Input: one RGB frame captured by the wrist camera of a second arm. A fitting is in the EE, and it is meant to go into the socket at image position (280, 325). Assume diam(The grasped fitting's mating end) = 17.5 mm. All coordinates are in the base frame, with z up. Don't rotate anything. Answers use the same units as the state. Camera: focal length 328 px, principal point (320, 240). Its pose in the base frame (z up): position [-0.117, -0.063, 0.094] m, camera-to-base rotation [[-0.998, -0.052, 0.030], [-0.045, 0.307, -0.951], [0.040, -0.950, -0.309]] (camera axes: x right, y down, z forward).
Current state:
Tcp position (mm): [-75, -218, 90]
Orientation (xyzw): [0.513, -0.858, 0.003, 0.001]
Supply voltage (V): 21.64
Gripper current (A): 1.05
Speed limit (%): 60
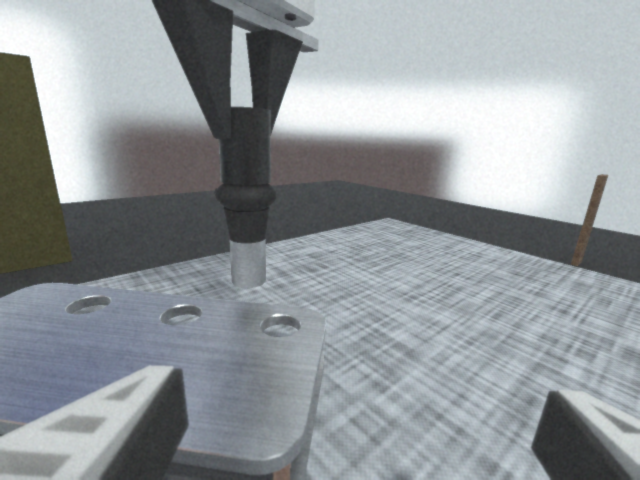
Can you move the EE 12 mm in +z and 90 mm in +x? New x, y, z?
[15, -218, 102]

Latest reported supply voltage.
21.64 V
